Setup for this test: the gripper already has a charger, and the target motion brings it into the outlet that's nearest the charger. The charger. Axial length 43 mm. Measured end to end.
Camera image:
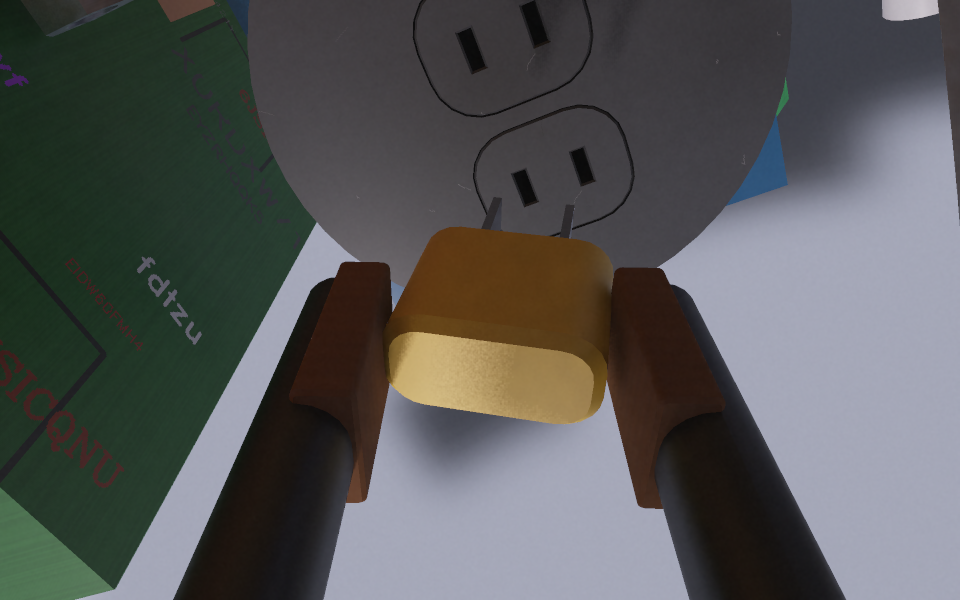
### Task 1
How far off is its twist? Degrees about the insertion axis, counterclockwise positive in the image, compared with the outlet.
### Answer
-23

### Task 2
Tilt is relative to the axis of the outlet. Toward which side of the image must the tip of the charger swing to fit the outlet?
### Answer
Left

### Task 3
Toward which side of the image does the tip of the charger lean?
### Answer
Right

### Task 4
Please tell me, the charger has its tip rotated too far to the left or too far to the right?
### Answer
Too far to the right.

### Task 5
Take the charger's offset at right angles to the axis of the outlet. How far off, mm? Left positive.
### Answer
5.3 mm

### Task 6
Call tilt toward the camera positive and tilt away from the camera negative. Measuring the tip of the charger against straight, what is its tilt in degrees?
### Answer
+2°

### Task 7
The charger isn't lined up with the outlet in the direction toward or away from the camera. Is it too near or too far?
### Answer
Too near

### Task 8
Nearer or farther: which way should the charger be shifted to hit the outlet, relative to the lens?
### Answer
Farther
